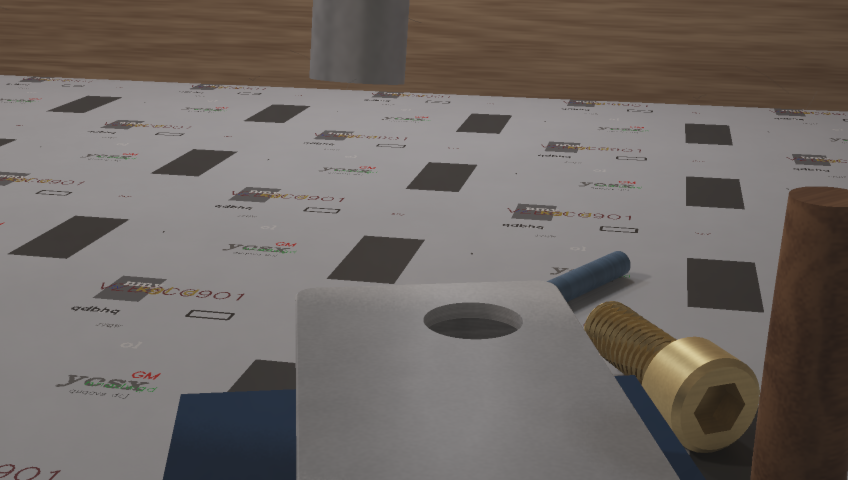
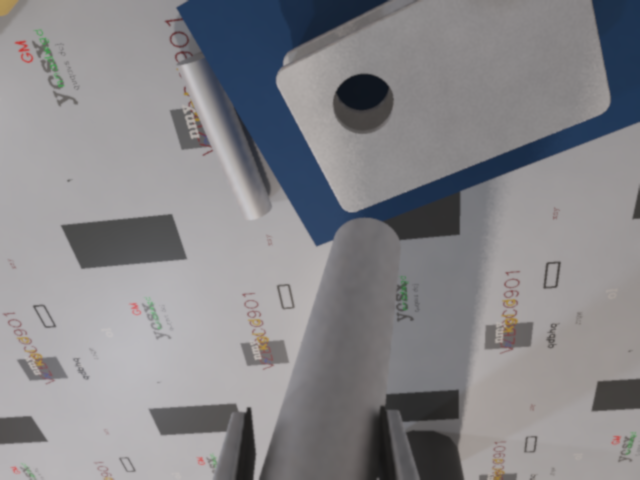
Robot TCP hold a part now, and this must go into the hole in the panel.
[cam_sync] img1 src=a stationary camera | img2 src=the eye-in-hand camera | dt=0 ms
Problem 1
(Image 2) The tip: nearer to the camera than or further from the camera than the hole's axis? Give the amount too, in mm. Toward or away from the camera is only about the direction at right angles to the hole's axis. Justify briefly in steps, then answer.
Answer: Image 2: tip at (366,247), hole at (363,104)
Image 1: tip at (357,80), hole at (473,320)
Let g be the gap along the axis, d the offset away from image 2's camera, and s the offset to the right in image 2
s ≈ -1.3 mm
In image 2 it looks 33.7 mm out along the axis: 0.31 g + 0.95 d + 0.01 s = 33.7
In image 1 it looks 41.1 mm out along the axis: 0.93 g + 0.07 d - 0.36 s = 41.1
Solving: g = 42.1 mm, d = 21.8 mm
Final answer: Further, 21.8 mm
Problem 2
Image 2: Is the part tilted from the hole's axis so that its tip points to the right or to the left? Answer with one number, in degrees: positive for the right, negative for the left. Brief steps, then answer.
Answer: Tip at (366,247)
50 mm back along its center line: (333,410)
If it were straight, that would be at (374,417)
The difference has a component of 41.2 px to the left
At about 6.13 px/mm, that's 41.2 / 6.13 = 6.7 mm
Its rear end leans asin(6.7 / 50) = 8° that way, so its tip points to the right
Final answer: 8
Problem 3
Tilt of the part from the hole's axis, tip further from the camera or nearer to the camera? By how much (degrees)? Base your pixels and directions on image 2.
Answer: Further, 2°
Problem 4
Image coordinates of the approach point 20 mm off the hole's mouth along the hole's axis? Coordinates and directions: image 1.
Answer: (475,213)
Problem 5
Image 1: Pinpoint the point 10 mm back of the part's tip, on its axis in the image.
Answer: (360,22)
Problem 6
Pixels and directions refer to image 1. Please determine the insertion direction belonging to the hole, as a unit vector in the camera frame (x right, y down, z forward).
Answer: [0.00, 0.96, 0.30]
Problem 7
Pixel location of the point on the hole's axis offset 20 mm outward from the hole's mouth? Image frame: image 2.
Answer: (365,129)
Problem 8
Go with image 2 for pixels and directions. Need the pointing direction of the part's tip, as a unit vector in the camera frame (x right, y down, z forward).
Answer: [0.17, -0.52, 0.84]
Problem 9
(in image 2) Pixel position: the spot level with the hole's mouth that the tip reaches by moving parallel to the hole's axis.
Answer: (362,173)
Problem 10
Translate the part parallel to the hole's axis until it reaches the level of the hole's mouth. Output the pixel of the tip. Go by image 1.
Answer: (360,306)
